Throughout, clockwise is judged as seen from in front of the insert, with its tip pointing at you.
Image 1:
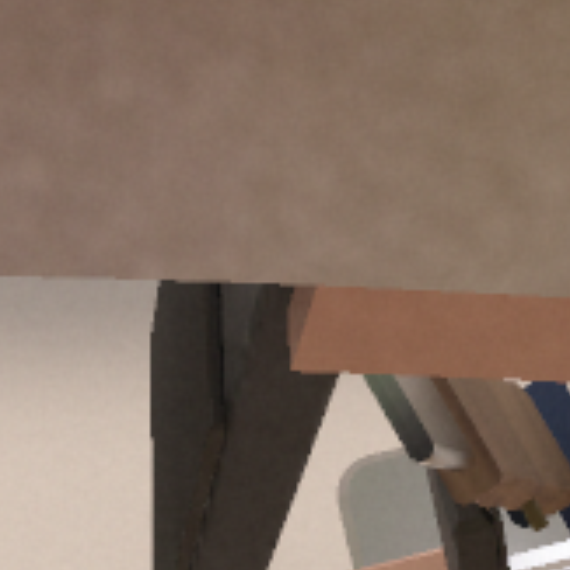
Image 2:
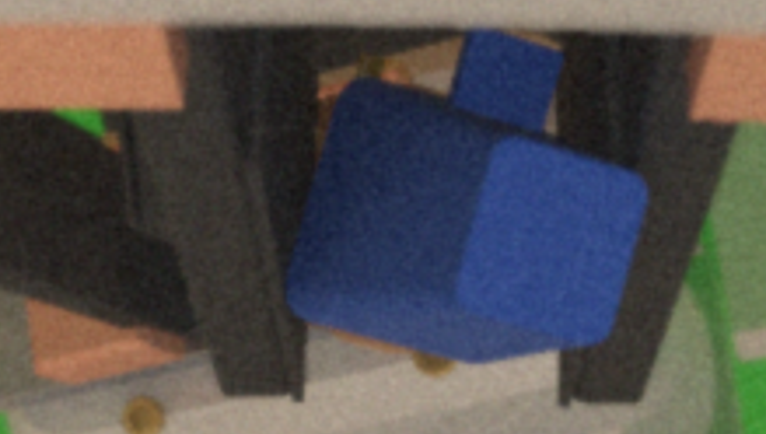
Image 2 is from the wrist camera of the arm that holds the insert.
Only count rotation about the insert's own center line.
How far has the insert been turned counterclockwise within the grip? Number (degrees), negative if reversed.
15

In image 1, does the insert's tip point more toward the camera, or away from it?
Toward

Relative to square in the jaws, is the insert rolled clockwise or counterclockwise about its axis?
Counterclockwise
